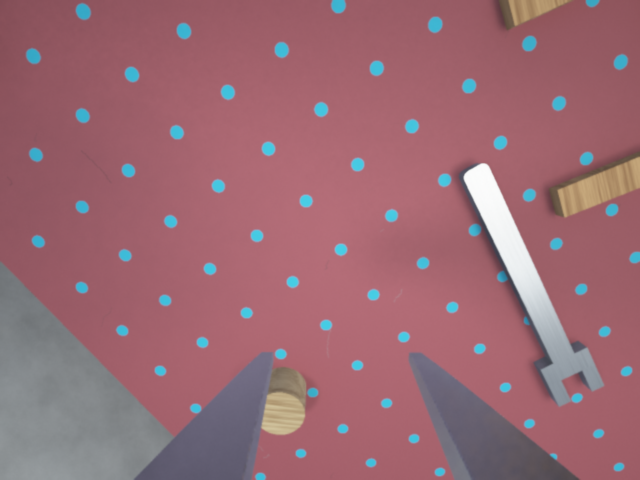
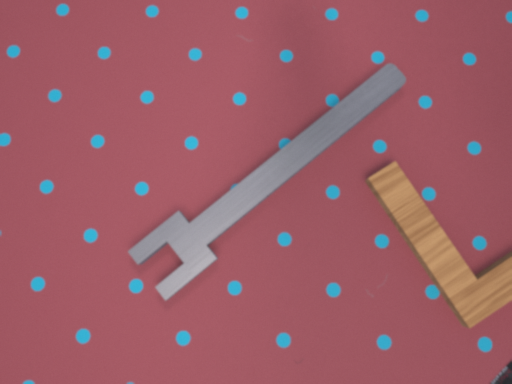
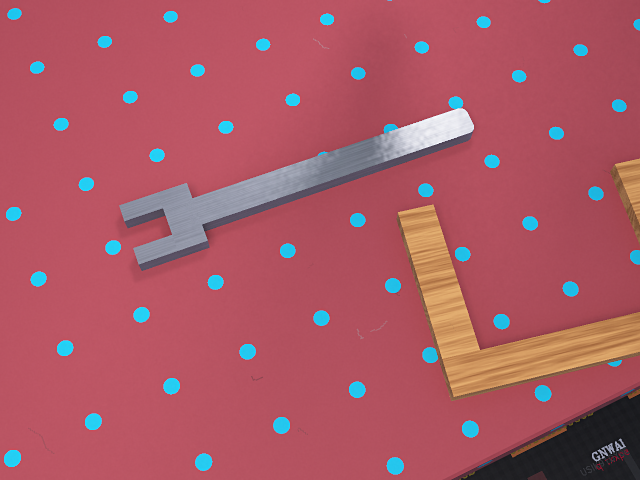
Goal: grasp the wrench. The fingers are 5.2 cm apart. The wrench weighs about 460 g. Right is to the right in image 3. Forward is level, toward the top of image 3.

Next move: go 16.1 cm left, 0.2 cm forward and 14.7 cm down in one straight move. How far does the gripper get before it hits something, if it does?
All the way
